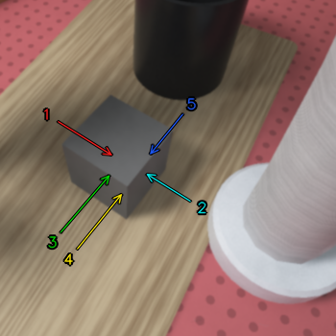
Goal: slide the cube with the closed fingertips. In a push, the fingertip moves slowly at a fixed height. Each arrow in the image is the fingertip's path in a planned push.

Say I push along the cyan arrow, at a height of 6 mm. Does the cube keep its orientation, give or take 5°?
No.
